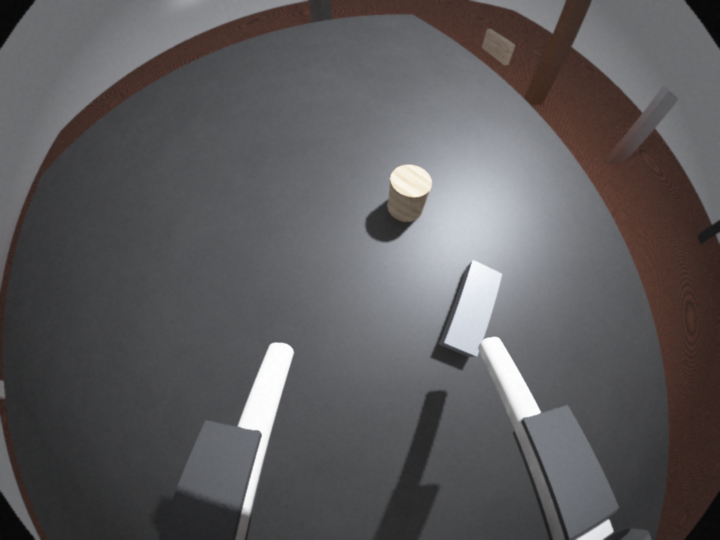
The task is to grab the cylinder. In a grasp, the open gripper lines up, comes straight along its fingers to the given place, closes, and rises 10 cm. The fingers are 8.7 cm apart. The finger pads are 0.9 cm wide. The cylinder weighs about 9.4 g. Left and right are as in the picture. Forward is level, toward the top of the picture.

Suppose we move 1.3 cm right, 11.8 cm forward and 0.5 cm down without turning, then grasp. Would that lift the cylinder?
No.

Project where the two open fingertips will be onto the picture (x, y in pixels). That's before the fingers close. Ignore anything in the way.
(332, 158) and (462, 161)

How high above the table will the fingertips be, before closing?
3.1 cm

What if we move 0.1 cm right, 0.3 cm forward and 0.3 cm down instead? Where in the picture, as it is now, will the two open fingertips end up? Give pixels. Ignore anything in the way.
(297, 344) and (476, 339)

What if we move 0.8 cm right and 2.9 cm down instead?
(320, 352) and (469, 347)

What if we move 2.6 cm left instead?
(243, 346) and (425, 348)

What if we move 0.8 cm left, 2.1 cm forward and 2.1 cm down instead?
(290, 312) and (446, 310)
